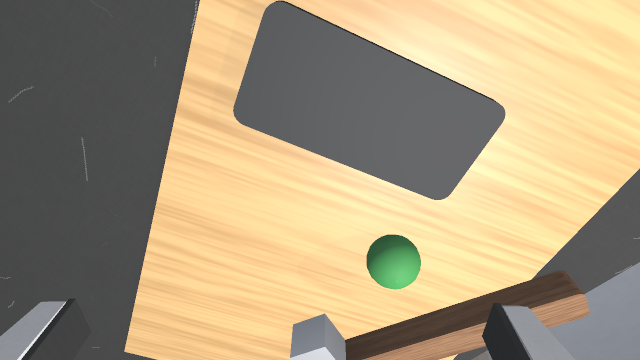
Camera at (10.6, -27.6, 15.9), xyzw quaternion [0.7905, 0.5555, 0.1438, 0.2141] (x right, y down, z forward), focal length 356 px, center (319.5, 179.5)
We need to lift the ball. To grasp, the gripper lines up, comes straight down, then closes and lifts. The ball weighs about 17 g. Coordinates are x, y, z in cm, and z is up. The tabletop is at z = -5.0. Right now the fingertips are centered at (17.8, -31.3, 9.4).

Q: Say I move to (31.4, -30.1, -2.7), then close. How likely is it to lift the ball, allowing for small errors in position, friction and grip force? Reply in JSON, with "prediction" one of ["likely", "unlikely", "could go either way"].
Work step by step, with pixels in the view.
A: Open fingertips: (313, 294) and (461, 295)
Their height above the table: 2.3 cm
Way in: clear.
Between the pads: nothing. They close 0.4 cm to the side of it.
Answer: {"prediction": "unlikely"}
